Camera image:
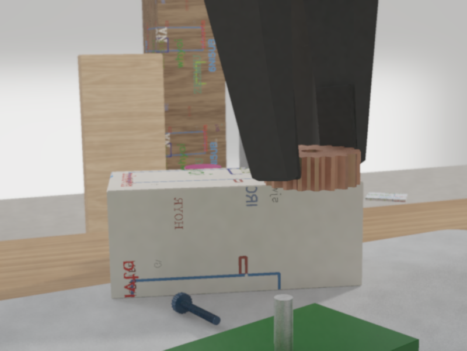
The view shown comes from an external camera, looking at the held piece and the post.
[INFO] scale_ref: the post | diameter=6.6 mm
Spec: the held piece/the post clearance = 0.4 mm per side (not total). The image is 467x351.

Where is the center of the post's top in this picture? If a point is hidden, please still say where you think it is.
[283, 297]
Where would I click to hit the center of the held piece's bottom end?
[311, 182]
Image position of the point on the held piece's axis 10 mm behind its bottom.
[312, 153]
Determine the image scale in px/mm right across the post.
2.9
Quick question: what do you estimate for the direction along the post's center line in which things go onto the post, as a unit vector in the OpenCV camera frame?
[0.01, 0.99, 0.16]
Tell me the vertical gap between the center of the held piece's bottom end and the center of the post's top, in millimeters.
39
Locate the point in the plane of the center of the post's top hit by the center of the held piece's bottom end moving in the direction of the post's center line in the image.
[311, 294]
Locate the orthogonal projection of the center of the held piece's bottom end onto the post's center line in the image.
[283, 184]
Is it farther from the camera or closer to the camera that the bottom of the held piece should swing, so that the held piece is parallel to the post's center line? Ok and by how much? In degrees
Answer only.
0 degrees
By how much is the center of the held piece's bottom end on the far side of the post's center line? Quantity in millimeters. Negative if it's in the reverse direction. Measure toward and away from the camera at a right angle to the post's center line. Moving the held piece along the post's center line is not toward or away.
+3
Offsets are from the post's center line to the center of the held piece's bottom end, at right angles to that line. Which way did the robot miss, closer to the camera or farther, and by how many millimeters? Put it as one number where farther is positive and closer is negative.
+3 mm
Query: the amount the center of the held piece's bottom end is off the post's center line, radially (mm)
10
